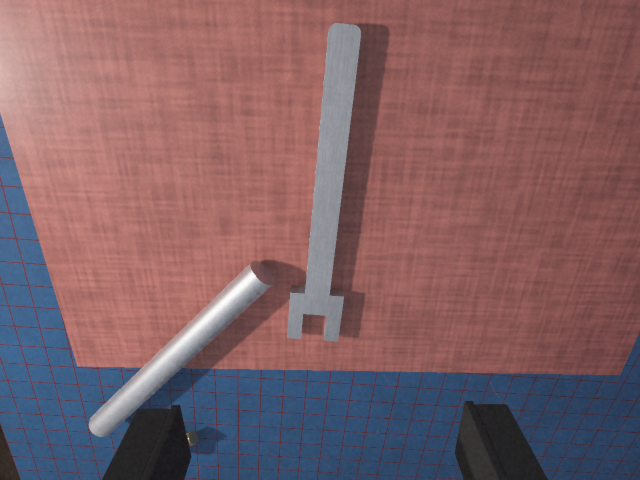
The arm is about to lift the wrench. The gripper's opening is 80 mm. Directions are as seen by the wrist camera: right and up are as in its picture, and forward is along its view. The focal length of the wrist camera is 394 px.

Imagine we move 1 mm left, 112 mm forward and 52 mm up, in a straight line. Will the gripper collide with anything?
No.
